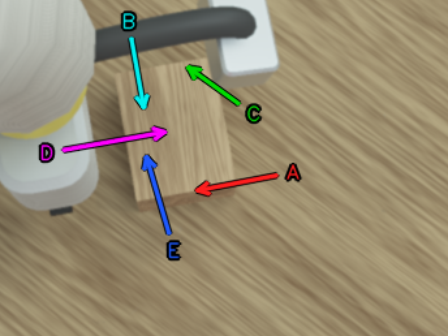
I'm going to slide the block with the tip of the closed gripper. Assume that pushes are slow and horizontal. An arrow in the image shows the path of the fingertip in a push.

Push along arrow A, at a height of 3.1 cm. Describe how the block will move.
It slides, and turns clockwise by about 25° (seen from above).
